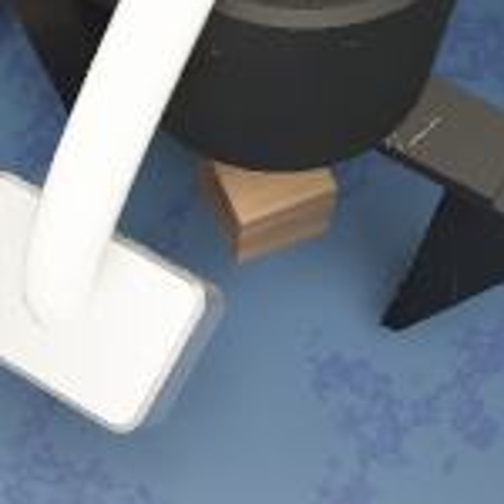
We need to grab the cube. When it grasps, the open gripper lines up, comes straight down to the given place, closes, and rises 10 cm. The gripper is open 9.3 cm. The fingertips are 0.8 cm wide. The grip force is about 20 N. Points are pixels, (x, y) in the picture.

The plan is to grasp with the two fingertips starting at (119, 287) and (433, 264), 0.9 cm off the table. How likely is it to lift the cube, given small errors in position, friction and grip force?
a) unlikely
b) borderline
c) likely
a
